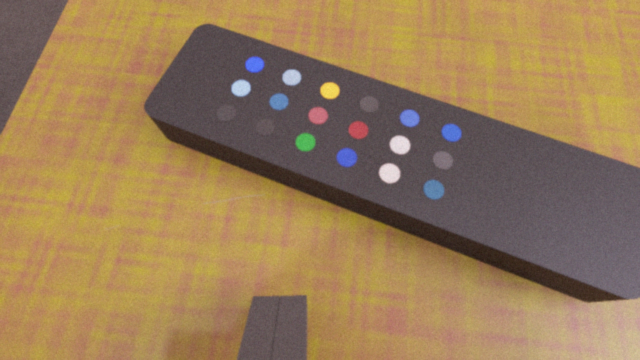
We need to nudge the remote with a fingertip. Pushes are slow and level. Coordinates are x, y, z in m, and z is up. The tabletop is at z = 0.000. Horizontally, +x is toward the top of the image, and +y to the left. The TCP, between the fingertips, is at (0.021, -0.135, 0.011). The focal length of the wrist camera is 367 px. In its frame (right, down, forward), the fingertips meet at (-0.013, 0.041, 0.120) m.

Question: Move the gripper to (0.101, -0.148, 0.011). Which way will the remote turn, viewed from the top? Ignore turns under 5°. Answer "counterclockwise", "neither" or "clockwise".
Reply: clockwise

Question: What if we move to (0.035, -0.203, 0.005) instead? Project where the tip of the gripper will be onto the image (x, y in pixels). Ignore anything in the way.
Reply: (476, 265)
